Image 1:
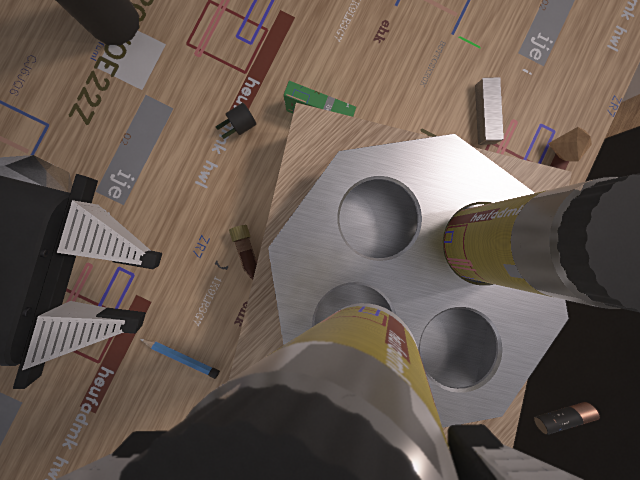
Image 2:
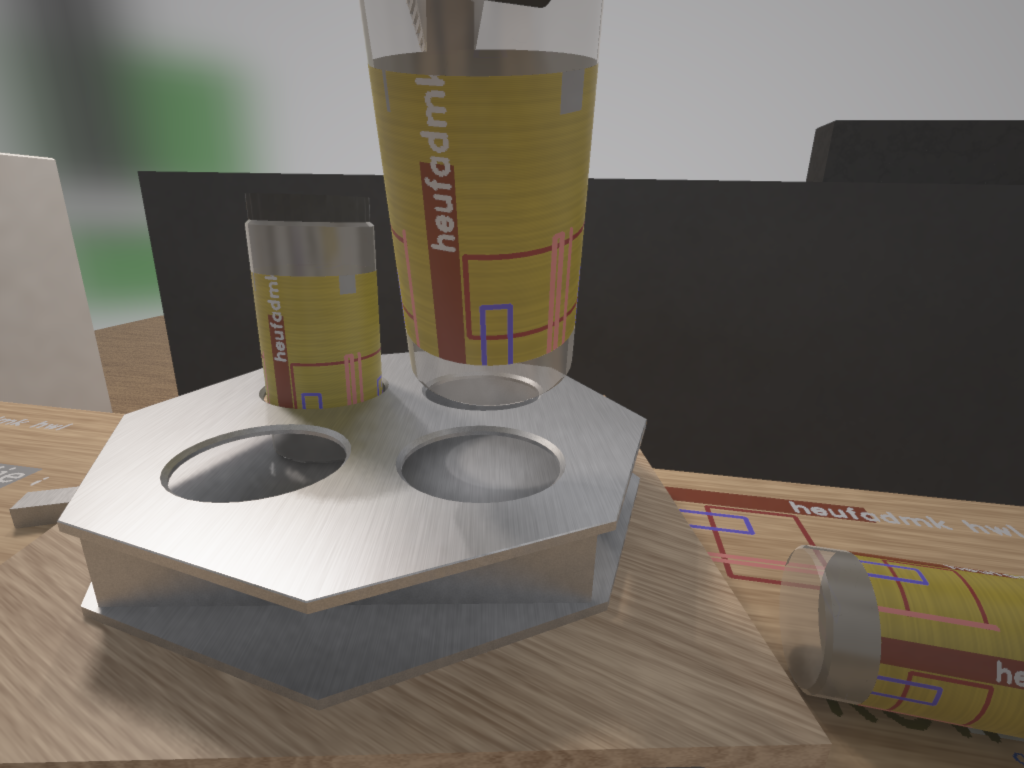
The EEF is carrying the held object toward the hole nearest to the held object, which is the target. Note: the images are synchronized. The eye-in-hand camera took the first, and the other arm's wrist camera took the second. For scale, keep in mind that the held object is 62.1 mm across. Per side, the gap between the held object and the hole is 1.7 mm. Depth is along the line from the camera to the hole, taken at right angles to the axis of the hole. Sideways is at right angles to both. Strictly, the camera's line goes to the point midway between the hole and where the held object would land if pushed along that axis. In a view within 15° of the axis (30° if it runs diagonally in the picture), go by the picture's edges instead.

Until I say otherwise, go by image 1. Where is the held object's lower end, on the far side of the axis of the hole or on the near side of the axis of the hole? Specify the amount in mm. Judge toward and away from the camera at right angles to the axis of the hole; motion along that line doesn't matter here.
Far side, 3.2 mm
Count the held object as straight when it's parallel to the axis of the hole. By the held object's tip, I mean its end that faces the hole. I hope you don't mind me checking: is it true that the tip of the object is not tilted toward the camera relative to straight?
Yes
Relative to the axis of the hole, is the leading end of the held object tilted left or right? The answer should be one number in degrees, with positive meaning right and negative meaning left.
+13.1
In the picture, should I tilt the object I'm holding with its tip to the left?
Yes
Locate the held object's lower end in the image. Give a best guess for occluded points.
(366, 352)
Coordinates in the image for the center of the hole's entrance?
(355, 325)
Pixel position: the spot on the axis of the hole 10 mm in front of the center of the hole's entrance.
(357, 329)
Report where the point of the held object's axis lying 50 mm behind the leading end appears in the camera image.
(354, 386)
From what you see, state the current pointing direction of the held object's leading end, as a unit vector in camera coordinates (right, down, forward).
[0.29, 0.13, 0.95]
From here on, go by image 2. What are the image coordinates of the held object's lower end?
(491, 358)
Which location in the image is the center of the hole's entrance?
(481, 458)
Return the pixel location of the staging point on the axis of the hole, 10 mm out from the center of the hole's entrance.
(481, 436)
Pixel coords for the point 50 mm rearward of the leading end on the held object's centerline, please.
(488, 233)
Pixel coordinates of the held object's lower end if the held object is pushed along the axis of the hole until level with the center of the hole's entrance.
(490, 457)
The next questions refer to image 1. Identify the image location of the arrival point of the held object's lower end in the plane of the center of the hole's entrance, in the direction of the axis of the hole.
(355, 329)
